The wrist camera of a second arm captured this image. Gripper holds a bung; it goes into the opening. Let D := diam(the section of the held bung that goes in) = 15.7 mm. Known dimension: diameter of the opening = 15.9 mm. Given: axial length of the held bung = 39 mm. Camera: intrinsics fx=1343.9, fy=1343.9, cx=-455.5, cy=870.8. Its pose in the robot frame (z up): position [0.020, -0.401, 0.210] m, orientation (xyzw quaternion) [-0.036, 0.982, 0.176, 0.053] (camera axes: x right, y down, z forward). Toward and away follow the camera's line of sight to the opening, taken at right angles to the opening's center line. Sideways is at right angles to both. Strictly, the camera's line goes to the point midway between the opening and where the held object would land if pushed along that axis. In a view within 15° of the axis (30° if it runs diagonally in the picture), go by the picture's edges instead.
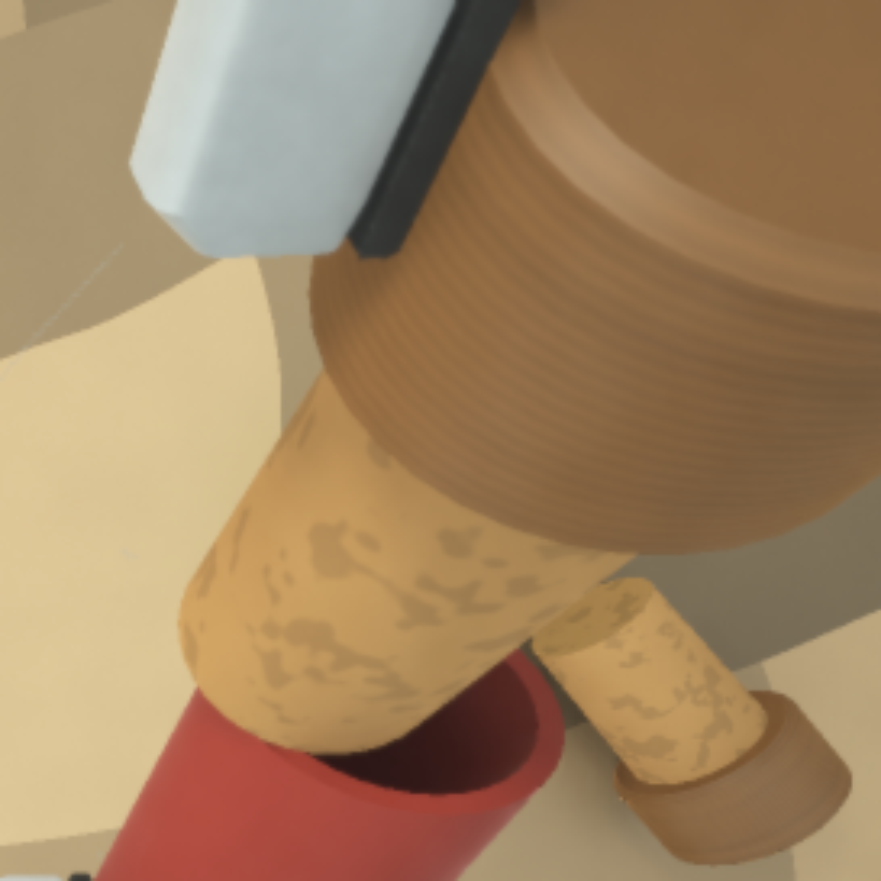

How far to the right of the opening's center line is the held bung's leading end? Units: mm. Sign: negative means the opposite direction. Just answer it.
-4.9
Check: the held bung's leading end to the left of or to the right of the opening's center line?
left
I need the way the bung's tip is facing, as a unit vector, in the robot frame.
[-0.04, 0.63, -0.77]
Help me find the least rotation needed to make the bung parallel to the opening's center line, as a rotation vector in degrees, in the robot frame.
[17, -1, -2]
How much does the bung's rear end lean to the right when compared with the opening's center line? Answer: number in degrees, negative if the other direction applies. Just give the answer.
7
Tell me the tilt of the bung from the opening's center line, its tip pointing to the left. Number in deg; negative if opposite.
7
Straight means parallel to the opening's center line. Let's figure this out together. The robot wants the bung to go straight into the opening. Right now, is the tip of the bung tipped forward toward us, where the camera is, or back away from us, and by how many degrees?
Back away from us, 15 degrees.
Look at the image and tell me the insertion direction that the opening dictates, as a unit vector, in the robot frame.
[0.00, 0.83, -0.56]
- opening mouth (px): (388, 689)
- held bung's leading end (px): (312, 636)
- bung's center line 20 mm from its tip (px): (516, 410)
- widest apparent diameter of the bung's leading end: 277 px
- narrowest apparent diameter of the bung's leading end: 221 px
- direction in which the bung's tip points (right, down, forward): [0.09, 0.33, 0.94]
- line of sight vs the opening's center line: 51 degrees
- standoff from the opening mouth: 2.3 mm
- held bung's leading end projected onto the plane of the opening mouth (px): (295, 665)
